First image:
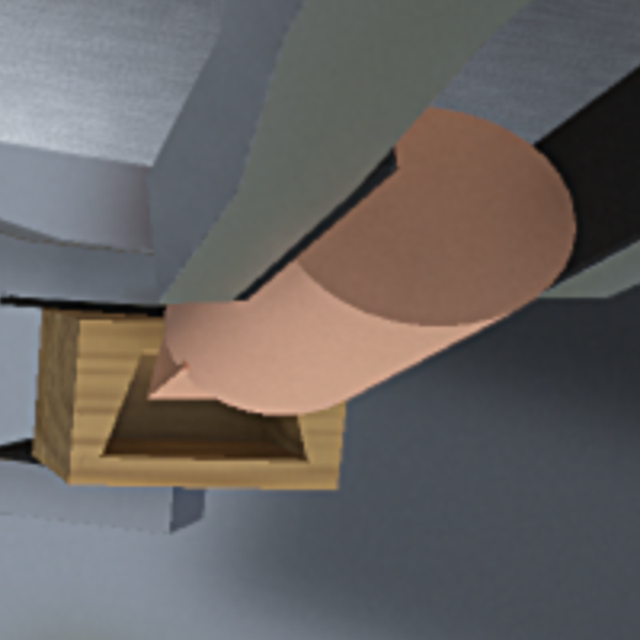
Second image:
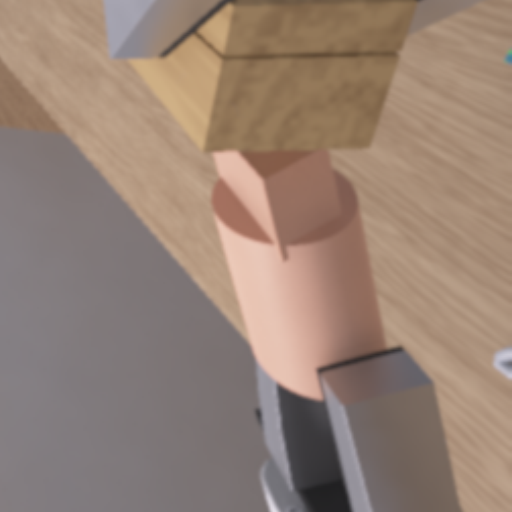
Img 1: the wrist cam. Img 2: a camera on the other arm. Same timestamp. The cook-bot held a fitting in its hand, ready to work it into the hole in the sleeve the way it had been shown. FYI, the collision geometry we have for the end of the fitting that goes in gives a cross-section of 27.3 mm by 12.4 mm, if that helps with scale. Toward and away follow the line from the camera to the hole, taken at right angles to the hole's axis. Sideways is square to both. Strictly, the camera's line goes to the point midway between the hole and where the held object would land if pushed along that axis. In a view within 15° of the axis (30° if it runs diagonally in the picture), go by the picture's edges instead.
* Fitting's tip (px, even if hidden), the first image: (236, 357)
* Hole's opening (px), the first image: (210, 406)
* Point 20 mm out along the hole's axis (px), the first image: (268, 429)
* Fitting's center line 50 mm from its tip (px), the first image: (412, 224)
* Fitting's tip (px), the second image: (264, 134)
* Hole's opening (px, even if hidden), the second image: (227, 92)
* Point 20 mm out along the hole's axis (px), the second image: (206, 187)
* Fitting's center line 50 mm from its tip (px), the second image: (313, 335)
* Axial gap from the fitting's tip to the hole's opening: 8.6 mm
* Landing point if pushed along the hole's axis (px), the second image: (275, 91)
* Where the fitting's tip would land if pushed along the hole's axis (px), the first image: (213, 351)

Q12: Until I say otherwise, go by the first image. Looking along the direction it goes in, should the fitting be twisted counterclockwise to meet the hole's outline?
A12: No.

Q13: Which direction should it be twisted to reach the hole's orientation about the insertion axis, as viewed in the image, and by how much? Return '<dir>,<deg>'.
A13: clockwise,1.9

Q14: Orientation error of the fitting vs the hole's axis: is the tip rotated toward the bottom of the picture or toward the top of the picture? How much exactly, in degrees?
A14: Down, 20.2 degrees

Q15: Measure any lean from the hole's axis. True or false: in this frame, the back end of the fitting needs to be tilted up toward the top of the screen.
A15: False

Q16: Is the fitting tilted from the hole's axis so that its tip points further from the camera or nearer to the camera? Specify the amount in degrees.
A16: Further, 10.0 degrees

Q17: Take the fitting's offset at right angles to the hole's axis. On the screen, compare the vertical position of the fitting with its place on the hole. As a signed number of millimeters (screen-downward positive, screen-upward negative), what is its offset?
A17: -7.9 mm

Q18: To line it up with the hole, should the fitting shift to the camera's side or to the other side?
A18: the other side

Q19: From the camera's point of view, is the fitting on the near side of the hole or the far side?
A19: The near side.
